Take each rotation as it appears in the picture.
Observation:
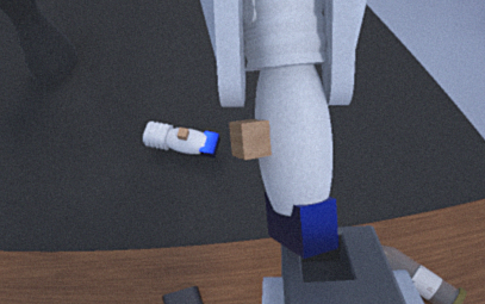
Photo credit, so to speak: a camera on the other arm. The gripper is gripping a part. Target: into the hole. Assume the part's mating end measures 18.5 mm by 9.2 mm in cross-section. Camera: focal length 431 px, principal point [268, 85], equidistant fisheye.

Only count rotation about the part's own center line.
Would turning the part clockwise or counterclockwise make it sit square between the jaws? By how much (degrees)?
25 deg clockwise
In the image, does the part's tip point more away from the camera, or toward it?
Away
